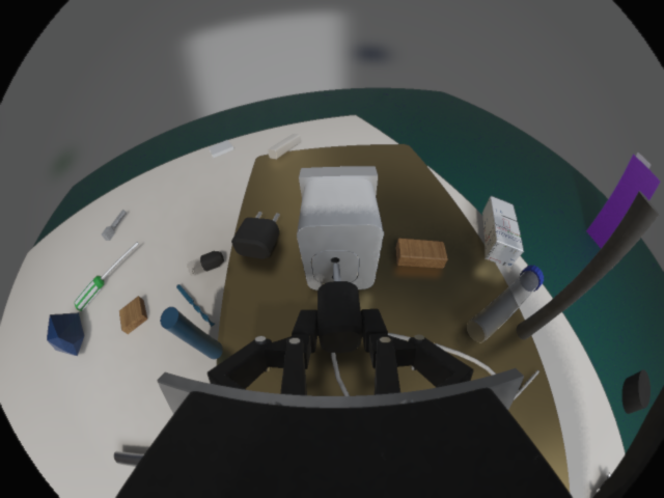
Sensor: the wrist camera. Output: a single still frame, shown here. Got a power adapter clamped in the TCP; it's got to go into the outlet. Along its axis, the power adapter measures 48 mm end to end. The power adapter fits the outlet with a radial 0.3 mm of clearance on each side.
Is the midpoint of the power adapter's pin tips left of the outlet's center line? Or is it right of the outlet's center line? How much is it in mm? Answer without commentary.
0.5 mm right
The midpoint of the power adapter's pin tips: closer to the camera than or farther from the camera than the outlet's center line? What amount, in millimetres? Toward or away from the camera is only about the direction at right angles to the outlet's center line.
1.4 mm farther
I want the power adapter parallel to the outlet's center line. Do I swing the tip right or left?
right
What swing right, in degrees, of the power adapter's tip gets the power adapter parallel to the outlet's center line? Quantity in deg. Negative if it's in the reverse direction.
+2
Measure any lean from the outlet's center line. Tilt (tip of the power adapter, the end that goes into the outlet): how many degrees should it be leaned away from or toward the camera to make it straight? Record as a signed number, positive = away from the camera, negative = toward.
-4°
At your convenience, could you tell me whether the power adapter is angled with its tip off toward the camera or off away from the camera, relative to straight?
Away
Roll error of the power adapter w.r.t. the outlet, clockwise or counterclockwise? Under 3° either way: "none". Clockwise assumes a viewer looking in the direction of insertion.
none
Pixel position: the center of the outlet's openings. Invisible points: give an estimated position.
(335, 269)
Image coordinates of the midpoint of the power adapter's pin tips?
(336, 274)
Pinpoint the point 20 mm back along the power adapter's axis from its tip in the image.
(338, 300)
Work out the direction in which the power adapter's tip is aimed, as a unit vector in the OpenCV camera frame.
[-0.06, -0.73, 0.68]
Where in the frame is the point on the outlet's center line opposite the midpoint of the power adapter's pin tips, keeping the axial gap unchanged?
(335, 273)
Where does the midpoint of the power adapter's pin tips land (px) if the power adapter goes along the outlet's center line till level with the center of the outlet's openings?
(336, 270)
